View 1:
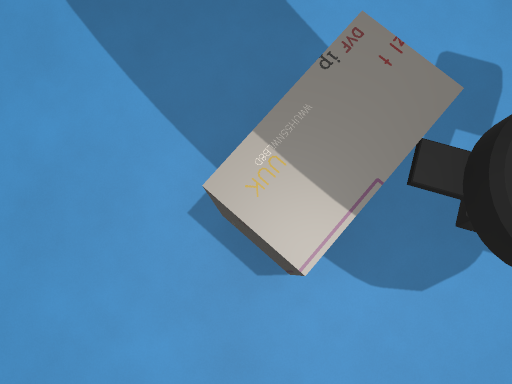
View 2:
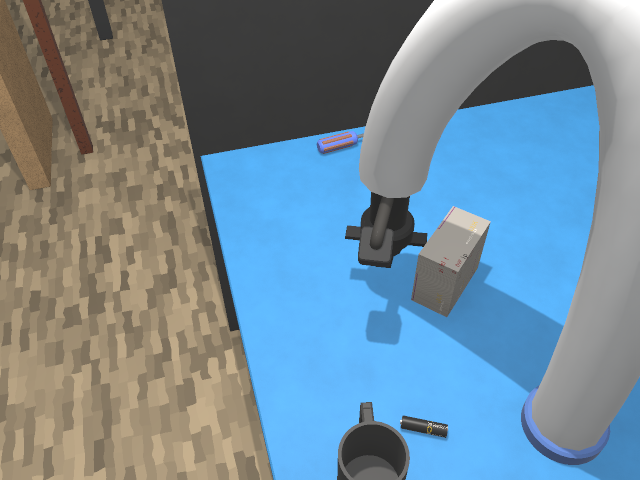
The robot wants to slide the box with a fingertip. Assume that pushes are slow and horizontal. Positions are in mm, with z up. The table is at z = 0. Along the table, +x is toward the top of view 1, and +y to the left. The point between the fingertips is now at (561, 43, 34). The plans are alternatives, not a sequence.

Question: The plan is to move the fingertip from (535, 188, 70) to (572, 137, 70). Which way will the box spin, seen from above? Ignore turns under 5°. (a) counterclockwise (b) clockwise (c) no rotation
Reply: c

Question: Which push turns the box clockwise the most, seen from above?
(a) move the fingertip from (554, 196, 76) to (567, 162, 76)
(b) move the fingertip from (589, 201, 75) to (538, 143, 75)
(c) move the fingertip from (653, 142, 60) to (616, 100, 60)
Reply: (c)
